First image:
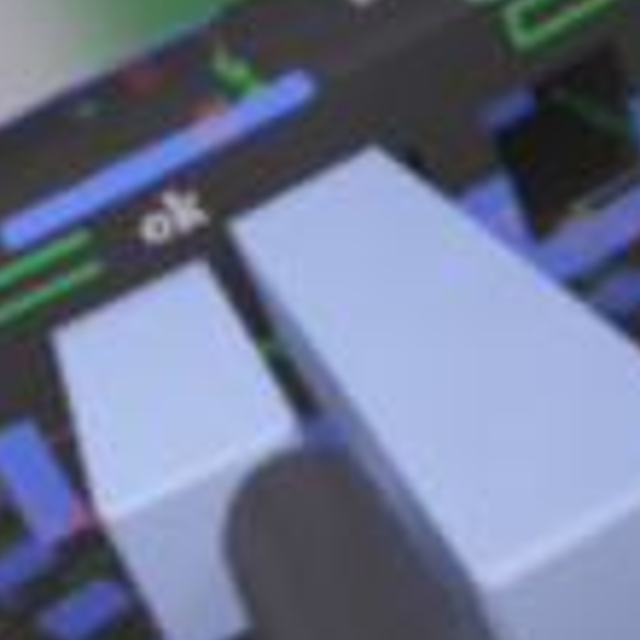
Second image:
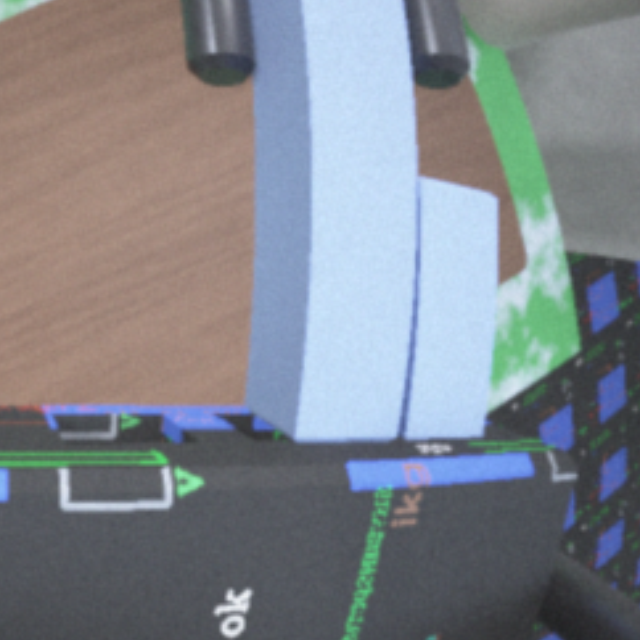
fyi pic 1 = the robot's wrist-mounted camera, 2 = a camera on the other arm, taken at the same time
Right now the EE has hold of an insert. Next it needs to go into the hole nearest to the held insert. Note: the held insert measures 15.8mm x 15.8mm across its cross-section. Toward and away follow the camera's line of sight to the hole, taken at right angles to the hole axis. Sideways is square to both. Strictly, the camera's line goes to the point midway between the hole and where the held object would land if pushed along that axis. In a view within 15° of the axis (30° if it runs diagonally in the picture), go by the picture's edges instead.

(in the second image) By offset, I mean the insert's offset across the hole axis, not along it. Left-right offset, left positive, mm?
-5 mm
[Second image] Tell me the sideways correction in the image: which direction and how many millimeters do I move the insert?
Left, 5 mm
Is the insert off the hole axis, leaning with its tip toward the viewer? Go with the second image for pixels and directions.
No
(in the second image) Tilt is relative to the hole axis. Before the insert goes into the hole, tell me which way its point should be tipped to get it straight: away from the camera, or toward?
Toward
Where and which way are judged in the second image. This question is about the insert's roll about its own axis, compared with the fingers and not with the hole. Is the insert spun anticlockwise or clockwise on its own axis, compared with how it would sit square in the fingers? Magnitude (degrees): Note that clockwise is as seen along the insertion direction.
29° anticlockwise
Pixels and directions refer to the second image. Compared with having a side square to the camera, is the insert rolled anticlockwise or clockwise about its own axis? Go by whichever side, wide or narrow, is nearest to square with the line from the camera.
Anticlockwise
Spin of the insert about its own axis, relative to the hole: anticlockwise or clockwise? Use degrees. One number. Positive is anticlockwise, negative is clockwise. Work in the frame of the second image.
0
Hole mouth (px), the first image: [374, 254]
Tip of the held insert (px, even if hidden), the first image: [331, 254]
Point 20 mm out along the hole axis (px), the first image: [447, 331]
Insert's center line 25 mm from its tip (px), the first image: [414, 346]
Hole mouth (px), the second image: [284, 425]
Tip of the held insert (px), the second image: [317, 426]
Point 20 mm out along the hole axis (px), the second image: [294, 276]
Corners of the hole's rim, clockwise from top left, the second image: [211, 413], [306, 413], [363, 439], [256, 441]
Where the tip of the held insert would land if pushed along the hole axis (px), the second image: [317, 429]
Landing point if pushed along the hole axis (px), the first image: [330, 252]
